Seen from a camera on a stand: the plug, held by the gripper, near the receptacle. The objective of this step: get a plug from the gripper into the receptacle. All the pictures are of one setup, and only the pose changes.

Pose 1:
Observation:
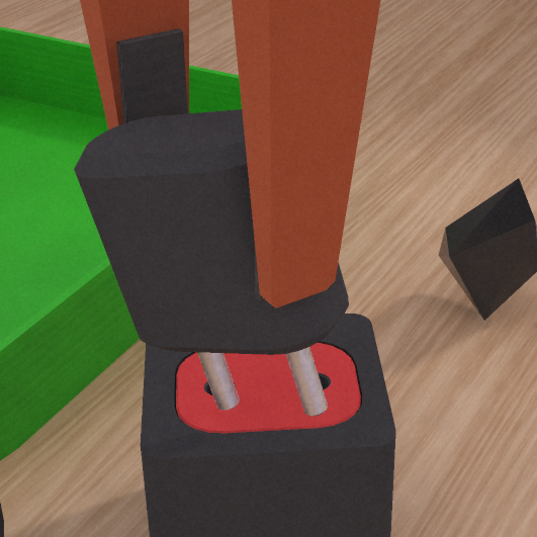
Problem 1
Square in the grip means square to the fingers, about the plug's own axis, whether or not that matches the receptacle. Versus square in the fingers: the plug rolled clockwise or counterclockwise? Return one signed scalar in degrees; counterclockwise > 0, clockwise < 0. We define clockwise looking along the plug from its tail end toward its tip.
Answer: 28.9
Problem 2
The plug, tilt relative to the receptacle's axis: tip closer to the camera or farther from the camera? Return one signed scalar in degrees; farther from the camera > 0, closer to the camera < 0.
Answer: -5.8
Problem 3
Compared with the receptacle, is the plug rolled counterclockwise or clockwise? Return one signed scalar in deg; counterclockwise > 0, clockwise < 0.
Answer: -31.5
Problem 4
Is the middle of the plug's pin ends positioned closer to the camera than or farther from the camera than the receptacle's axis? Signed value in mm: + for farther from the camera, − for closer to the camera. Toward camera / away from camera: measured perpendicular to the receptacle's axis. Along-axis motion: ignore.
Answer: -18
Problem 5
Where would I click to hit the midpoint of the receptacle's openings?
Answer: (267, 384)
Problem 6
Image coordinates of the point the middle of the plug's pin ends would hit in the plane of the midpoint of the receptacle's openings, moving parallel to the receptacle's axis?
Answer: (272, 441)

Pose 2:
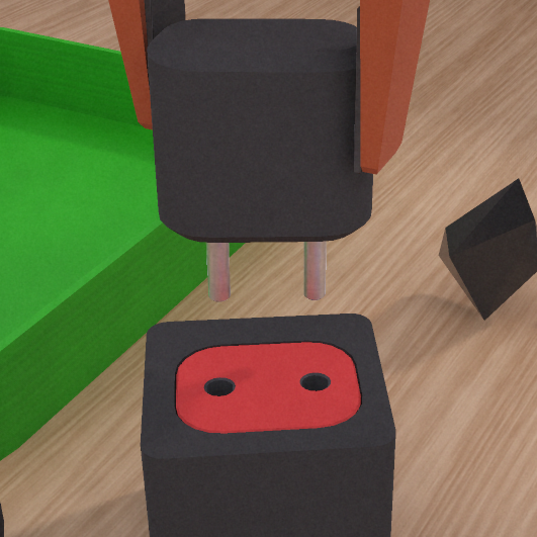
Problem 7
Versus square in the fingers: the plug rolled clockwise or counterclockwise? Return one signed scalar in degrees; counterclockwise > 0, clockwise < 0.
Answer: 26.0
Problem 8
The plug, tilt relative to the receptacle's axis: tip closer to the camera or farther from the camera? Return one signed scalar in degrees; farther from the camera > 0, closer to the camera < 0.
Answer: 0.2
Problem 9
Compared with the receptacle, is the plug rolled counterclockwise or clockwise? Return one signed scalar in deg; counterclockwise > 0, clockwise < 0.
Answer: -2.5
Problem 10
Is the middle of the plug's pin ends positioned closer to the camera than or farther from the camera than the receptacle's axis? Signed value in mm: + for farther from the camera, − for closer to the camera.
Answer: 11
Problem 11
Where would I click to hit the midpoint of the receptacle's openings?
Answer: (267, 384)
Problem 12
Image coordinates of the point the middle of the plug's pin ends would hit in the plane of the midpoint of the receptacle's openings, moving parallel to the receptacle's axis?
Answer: (268, 351)

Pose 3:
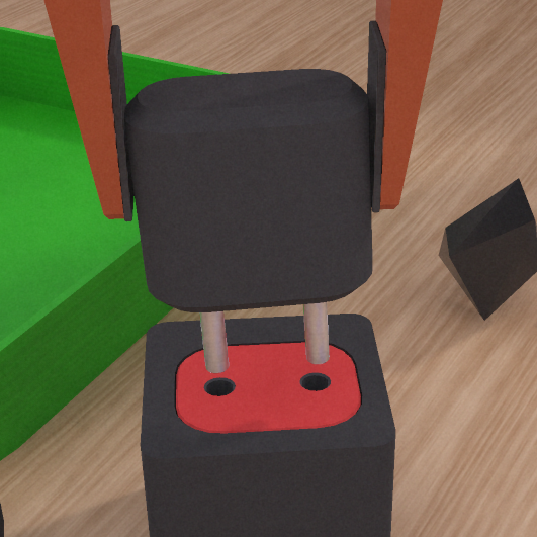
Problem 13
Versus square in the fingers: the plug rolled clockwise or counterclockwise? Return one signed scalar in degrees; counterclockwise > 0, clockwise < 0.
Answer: -0.1
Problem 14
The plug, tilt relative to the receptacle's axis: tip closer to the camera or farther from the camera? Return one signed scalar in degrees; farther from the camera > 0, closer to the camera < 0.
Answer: -2.1
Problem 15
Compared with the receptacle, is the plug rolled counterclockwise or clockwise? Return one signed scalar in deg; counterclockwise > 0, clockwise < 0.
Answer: 0.0
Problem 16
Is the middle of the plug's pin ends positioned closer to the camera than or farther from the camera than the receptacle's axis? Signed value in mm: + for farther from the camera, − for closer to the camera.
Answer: -8
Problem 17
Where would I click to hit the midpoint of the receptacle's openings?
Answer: (267, 384)
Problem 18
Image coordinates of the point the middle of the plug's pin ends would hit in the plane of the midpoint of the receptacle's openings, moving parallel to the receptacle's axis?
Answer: (269, 407)
